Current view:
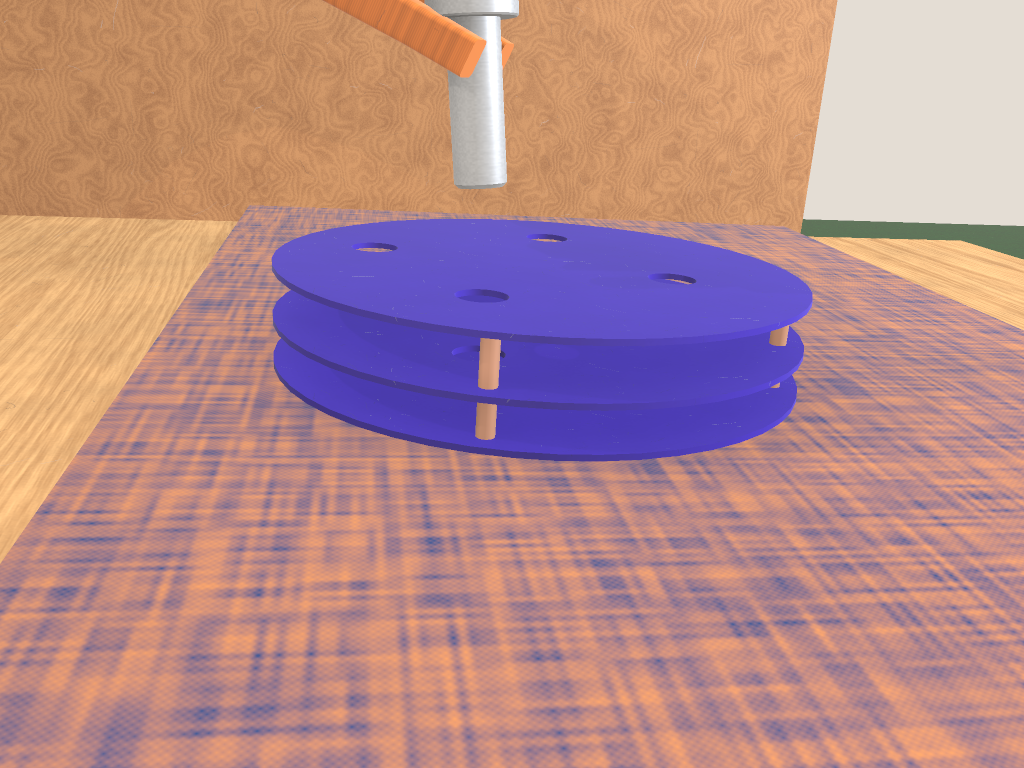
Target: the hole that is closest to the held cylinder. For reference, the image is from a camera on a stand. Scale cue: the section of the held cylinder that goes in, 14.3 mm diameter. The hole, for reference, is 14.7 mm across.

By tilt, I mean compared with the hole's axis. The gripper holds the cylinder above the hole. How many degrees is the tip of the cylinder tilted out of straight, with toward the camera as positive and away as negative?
+3°
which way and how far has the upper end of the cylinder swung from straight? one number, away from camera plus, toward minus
+3°
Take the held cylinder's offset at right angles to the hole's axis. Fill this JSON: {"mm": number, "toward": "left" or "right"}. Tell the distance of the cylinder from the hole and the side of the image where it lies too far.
{"mm": 2, "toward": "left"}
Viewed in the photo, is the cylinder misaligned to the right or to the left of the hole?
Left
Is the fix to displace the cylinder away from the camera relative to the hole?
No
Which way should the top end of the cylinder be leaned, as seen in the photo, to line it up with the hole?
Right
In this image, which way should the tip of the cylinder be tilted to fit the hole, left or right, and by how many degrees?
Left, 6 degrees
